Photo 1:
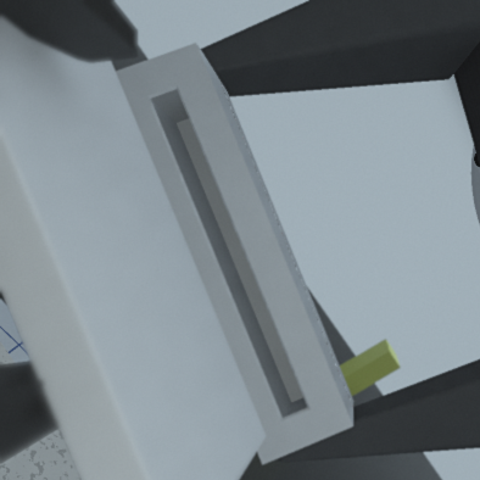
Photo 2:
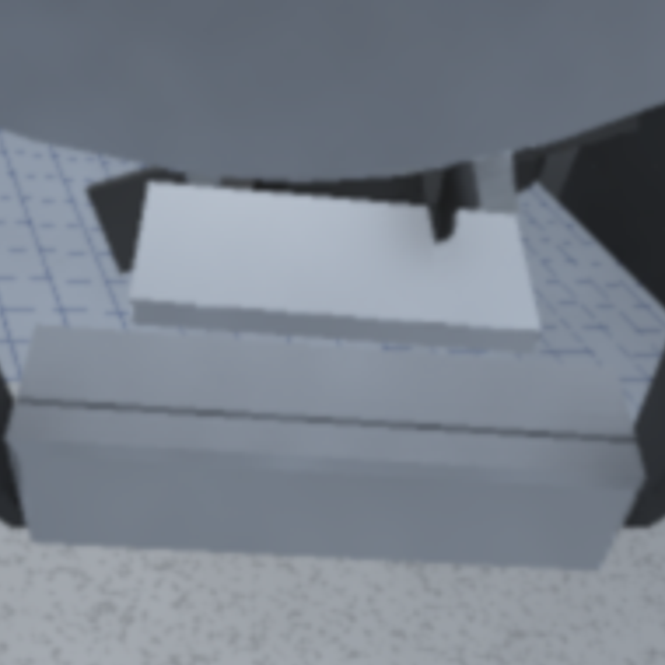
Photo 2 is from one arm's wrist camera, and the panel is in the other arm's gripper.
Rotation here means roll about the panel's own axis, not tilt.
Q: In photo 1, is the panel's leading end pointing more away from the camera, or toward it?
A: away

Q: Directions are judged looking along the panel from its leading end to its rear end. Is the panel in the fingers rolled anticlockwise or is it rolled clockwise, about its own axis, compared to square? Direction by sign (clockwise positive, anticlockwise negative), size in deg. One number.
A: 21.6

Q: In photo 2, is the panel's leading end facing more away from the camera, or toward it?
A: toward
